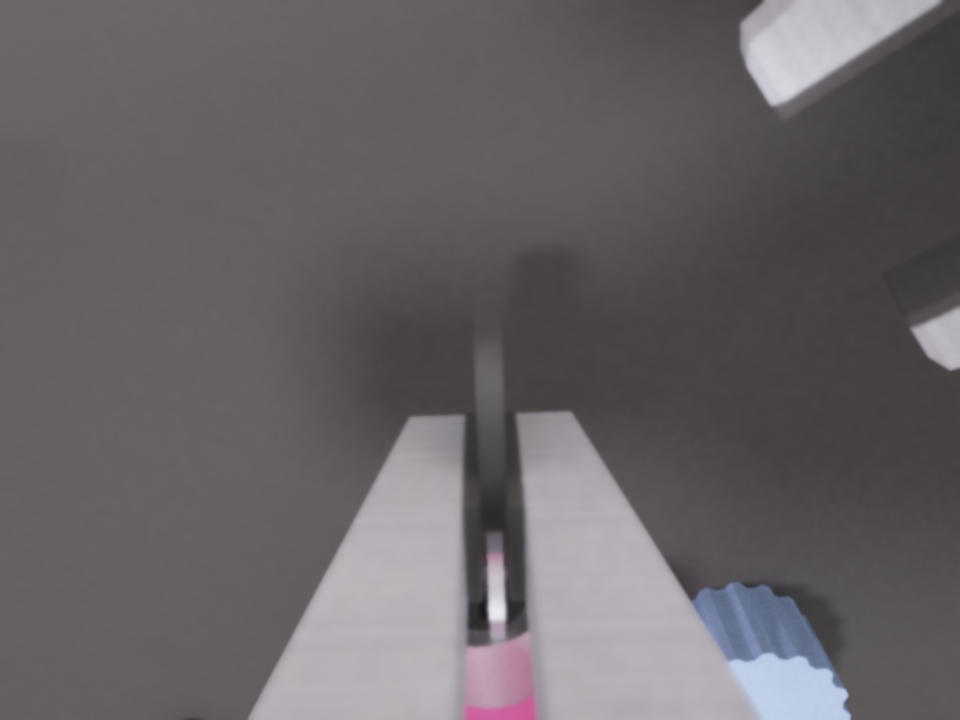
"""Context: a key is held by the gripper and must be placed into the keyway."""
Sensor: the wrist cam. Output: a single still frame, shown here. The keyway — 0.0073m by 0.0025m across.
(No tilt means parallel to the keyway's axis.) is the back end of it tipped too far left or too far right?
right
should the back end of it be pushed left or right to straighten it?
left
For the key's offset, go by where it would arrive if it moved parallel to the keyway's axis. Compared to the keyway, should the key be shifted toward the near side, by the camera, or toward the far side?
Toward the far side, 7.7 mm.
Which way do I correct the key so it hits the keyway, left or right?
left
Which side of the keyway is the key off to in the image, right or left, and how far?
Right, 0.9 mm
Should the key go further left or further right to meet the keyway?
left
